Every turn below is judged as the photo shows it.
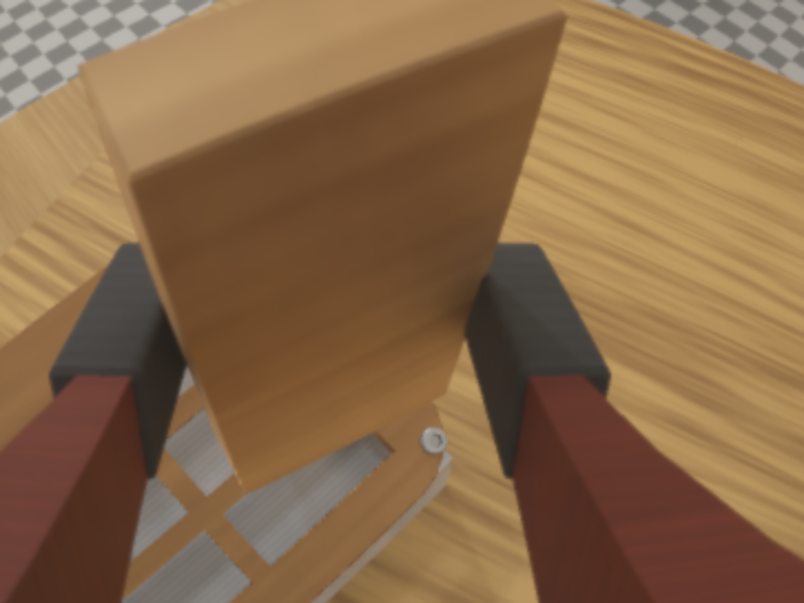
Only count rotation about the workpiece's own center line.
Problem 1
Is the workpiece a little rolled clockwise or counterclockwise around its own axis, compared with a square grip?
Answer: Counterclockwise
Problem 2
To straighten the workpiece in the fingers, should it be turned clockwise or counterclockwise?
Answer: Clockwise
